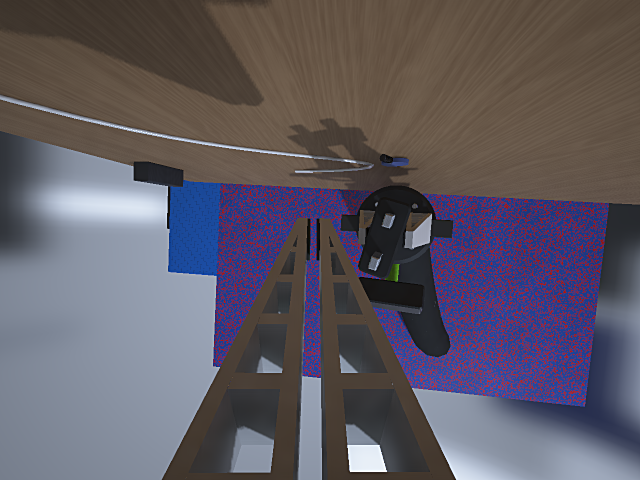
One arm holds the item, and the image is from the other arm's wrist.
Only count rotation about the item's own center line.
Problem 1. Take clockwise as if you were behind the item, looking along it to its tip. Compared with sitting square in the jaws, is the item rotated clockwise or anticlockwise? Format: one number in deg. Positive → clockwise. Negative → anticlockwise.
-13.9
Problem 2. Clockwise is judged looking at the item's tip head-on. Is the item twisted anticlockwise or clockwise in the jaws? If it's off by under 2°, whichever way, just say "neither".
Clockwise
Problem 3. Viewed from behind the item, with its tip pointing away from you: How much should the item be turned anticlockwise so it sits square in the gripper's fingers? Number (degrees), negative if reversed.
-13.9
